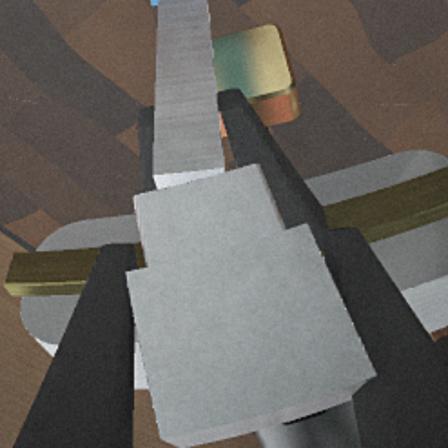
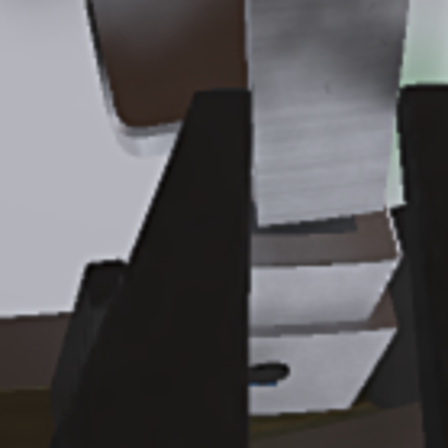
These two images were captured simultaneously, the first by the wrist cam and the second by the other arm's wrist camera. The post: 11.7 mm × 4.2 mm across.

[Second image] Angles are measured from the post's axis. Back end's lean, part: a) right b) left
b
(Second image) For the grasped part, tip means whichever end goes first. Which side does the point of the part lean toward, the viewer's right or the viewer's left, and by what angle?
The viewer's right, 9.8°
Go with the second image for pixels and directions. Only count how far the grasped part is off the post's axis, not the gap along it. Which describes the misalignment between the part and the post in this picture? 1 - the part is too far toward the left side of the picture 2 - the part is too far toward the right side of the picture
1
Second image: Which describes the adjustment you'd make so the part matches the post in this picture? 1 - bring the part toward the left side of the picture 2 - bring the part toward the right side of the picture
2
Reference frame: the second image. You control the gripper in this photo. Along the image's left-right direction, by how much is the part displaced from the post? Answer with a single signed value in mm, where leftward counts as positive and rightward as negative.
+2 mm
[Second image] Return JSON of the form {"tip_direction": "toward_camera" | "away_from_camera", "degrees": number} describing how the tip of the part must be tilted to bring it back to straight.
{"tip_direction": "toward_camera", "degrees": 5.4}
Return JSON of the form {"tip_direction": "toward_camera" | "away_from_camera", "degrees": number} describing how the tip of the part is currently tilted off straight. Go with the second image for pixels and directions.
{"tip_direction": "away_from_camera", "degrees": 5.4}
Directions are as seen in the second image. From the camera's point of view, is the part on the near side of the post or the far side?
The far side.
